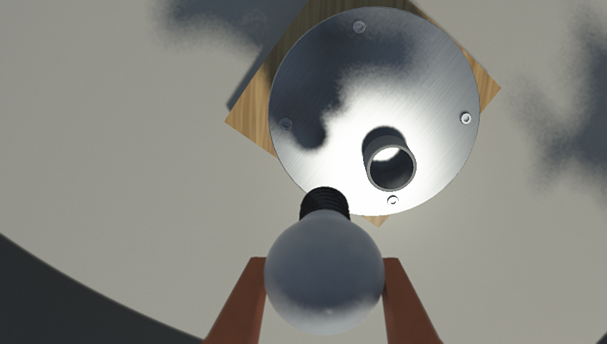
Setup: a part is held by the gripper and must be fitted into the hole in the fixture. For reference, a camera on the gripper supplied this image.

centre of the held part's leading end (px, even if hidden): [324, 207]
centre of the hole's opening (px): [391, 169]
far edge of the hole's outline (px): [395, 188]
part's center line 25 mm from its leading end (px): [324, 249]
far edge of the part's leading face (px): [329, 225]
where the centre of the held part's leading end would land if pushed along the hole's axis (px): [324, 179]
